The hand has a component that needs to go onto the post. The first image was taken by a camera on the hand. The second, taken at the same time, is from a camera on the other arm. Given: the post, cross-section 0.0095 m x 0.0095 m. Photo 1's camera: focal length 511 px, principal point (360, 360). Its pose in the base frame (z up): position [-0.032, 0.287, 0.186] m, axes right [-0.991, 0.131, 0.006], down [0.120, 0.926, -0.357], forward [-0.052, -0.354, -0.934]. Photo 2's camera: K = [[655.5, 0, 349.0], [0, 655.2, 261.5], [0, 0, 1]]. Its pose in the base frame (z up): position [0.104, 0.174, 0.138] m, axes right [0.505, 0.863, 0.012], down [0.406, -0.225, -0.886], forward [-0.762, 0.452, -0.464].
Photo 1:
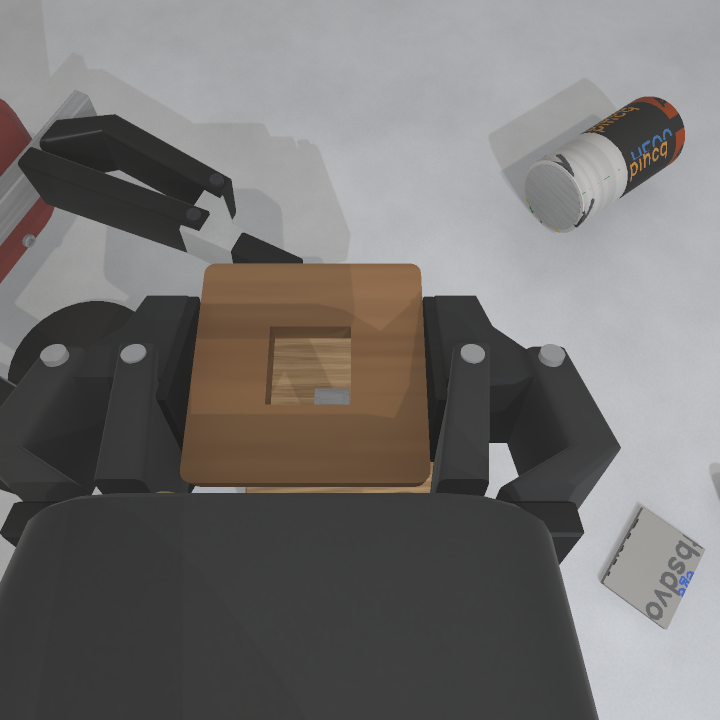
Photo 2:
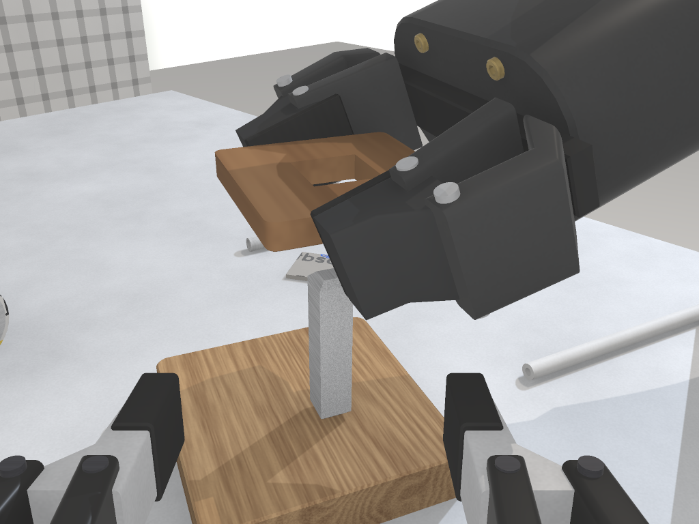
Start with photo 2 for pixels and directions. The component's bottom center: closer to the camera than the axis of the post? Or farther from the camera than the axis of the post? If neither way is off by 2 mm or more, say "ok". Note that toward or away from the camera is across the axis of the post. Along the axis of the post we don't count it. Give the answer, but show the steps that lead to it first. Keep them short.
Photo 2: bottom at (335, 195), post at (330, 274)
Photo 1: bottom at (312, 374), post at (331, 403)
Let g be the gap along the axis, d the offset away from photo 2's camera, and s the offset to the right in photo 2
s ≈ 1.4 mm
In photo 2 it looks 19.4 mm out along the axis: 0.88 g + 0.48 d = 19.4
In photo 1 it looks -3.3 mm across the axis (right is positive): 0.85 d - 0.53 s = -3.3
Solving: g = 23.7 mm, d = -3.0 mm
Answer: Closer
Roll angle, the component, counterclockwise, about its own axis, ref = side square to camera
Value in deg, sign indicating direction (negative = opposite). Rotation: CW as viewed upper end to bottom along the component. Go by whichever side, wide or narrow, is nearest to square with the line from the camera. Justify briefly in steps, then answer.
Across its bottom, its midline runs from (238, 209) to (423, 182)
Square to the camera, that would run from (235, 194) to (434, 195)
So it's rolled about 22° counterclockwise
Answer: 22
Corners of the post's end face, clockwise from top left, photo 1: (321, 393), (342, 393), (341, 413), (320, 413)
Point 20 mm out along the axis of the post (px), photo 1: (327, 379)
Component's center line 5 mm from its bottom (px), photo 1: (310, 366)
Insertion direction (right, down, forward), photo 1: [-0.01, 0.36, 0.93]
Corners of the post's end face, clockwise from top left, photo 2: (316, 271), (335, 267), (343, 276), (324, 280)
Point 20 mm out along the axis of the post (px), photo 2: (329, 204)
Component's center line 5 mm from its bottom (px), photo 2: (335, 176)
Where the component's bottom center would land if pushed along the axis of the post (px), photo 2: (335, 279)
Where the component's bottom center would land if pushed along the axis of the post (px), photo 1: (319, 404)
